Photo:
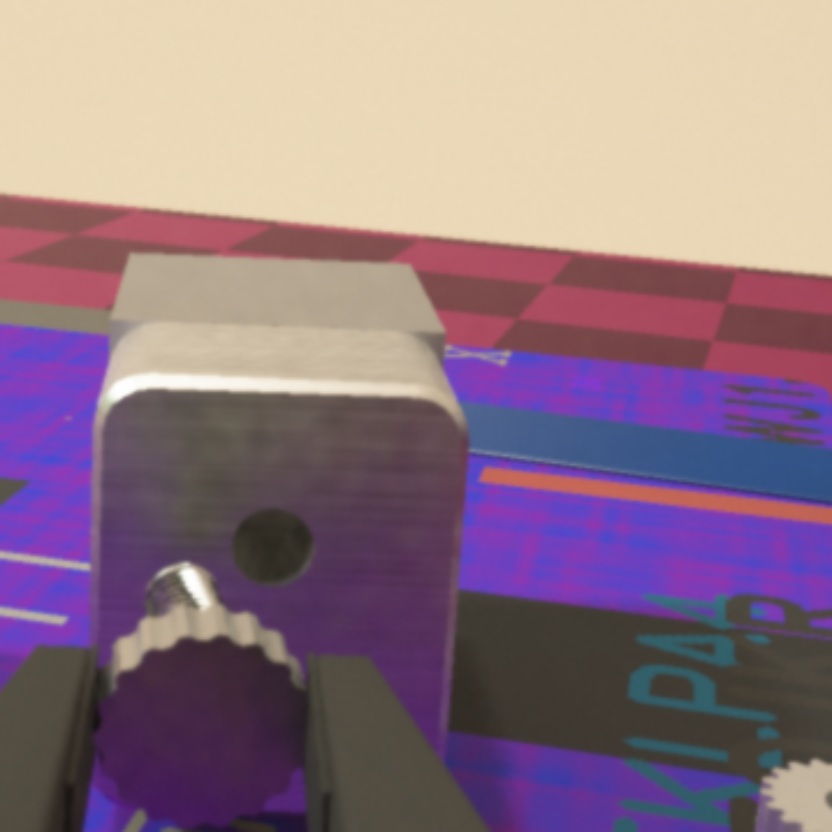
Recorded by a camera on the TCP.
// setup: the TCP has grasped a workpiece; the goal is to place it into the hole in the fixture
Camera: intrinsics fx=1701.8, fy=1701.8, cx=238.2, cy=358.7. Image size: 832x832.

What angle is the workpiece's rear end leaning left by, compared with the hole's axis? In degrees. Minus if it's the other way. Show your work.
Tip at [182, 597]
20 mm back along its center line: [197, 694]
If it were straight, that would be at [176, 682]
The difference has a component of 21.4 px right
At about 11.01 px/mm, that's 21.4 / 11.01 = 1.9 mm
Its rear end leans asin(1.9 / 20) = 5° that way, so its tip points left
Final answer: -5

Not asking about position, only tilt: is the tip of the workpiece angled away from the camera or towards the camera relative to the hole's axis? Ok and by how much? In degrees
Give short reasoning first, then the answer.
If it were straight, the workpiece would be seen about 22° from end-on
It's seen about 26° from end-on
Its rear end leans 26 - 22 = 4° away from the camera, so its tip points towards the camera
Final answer: towards, 4°

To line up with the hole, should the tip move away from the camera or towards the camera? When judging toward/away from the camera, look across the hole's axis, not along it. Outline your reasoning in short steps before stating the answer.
Tip at [182, 597], hole at [272, 547]
Gap along the axis ≈ 8.3 mm
Pushed straight in, it lands at [184, 567]
Its miss has a component of 20.3 px away from the camera
Scale that way ≈ 8.81 px/mm
Offset = 20.3 / 8.81 = 2.3 mm
Final answer: towards

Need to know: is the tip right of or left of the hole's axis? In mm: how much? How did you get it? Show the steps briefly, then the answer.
Tip at [182, 597], hole at [272, 547]
Gap along the axis ≈ 8.3 mm
Pushed straight in, it lands at [184, 567]
Its miss has a component of 87.9 px left
Scale that way ≈ 9.38 px/mm
Offset = 87.9 / 9.38 = 9.4 mm
Final answer: left, 9.4 mm
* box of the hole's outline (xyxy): [231, 508, 313, 586]
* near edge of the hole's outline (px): [273, 508]
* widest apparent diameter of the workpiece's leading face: 75 px
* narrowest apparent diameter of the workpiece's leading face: 68 px
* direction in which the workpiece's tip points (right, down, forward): [-0.10, -0.31, 0.95]
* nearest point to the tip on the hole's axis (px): [274, 576]
